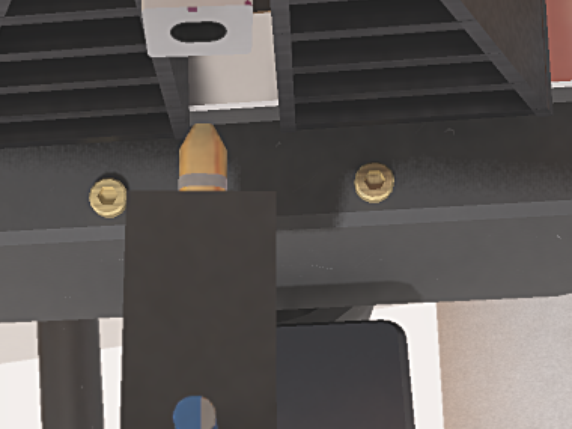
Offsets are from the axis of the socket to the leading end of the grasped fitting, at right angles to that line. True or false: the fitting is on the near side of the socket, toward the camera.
False

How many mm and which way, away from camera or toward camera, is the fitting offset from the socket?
5.6 mm away from the camera.

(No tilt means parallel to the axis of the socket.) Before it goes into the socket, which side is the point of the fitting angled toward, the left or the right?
It's angled toward the right.

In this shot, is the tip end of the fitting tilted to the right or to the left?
It's tilted to the right.
